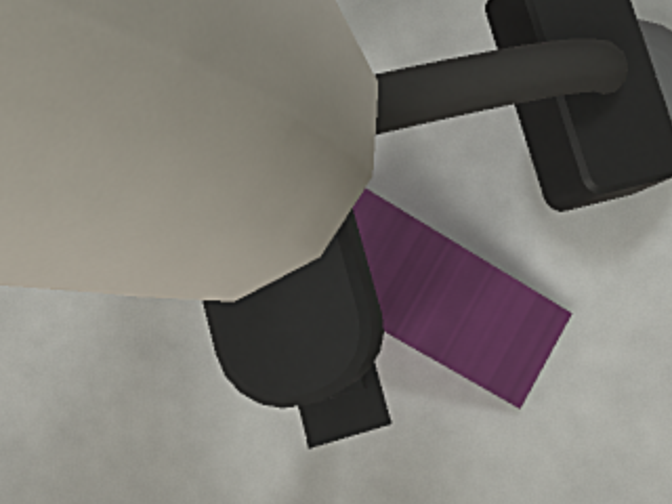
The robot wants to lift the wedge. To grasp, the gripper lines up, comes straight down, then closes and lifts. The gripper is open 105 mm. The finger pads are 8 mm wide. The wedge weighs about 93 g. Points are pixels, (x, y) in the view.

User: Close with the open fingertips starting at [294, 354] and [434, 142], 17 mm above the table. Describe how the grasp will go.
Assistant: It's held firmly, and lifts cleanly.
